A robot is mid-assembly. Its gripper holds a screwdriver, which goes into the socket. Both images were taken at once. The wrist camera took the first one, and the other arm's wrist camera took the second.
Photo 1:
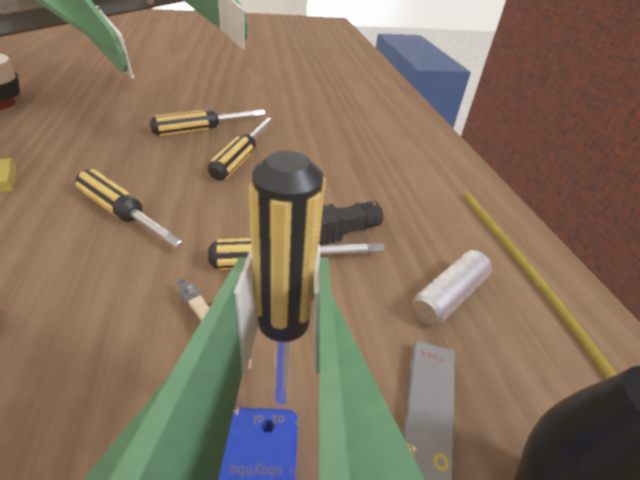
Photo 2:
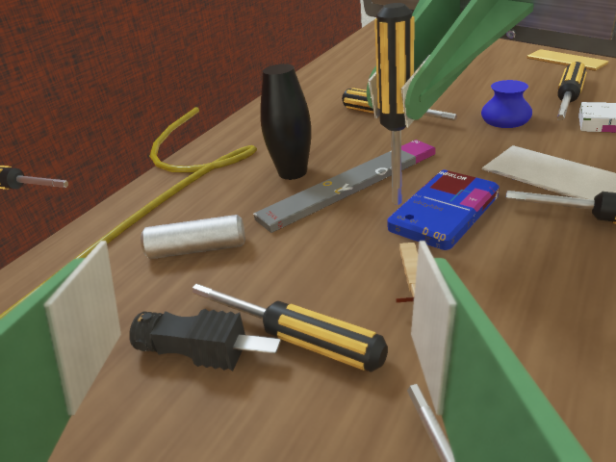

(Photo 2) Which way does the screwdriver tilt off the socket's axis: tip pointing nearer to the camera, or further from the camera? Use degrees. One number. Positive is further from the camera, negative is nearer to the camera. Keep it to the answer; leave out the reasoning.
0
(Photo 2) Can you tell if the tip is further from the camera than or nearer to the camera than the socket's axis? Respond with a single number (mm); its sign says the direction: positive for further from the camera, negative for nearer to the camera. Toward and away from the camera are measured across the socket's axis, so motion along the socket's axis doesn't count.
-2.2
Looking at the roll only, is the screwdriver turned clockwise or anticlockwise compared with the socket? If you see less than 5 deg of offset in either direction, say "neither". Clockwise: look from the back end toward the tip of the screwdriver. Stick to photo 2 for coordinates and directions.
Anticlockwise
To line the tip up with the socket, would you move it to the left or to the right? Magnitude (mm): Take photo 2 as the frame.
Right, 6.5 mm
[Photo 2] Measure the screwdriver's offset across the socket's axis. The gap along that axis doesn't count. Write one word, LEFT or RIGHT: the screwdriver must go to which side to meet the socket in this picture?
RIGHT
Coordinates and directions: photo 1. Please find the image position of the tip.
[281, 399]
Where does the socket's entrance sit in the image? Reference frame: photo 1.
[268, 426]
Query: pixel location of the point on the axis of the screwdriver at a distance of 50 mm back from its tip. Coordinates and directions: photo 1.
[284, 309]
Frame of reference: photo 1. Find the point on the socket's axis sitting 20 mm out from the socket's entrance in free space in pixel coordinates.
[267, 399]
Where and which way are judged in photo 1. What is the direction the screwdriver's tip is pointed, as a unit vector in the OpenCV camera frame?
[-0.08, 0.76, 0.64]
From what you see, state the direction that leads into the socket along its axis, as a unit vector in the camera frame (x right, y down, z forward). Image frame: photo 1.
[-0.08, 0.76, 0.64]
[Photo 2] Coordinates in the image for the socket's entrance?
[409, 217]
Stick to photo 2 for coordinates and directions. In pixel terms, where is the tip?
[397, 203]
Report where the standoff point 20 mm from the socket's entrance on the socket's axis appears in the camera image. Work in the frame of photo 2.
[409, 184]
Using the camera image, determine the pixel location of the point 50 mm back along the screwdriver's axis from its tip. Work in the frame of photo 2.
[395, 111]
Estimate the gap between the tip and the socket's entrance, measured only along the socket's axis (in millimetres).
10.2 mm
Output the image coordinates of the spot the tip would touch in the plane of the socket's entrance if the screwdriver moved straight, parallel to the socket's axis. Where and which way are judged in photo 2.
[397, 219]
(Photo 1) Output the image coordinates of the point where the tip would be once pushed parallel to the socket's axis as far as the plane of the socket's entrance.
[281, 412]
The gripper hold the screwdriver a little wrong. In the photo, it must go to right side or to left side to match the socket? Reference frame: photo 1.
Left side
